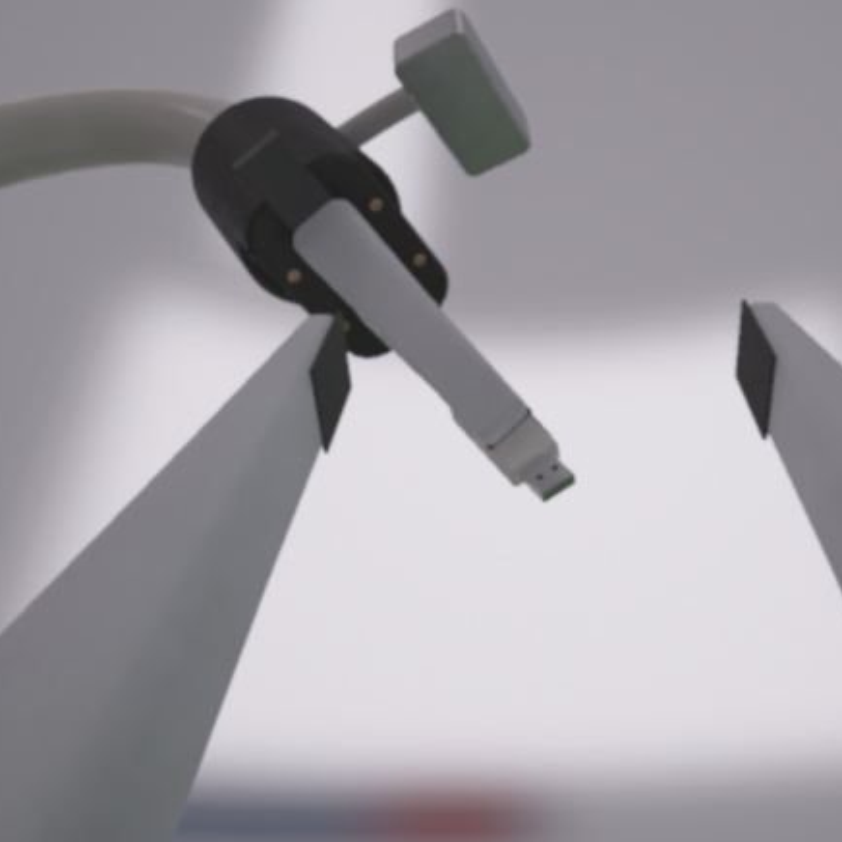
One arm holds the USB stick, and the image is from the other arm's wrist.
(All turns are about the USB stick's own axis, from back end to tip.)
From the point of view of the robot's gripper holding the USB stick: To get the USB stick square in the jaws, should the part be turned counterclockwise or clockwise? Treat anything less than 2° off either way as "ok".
Clockwise
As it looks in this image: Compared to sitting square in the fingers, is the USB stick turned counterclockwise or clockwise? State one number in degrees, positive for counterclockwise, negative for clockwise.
-19
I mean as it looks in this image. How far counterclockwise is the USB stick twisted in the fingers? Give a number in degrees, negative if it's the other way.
-19
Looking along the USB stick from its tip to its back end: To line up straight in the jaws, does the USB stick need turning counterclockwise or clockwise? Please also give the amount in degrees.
19° counterclockwise
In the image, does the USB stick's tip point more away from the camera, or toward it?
Toward
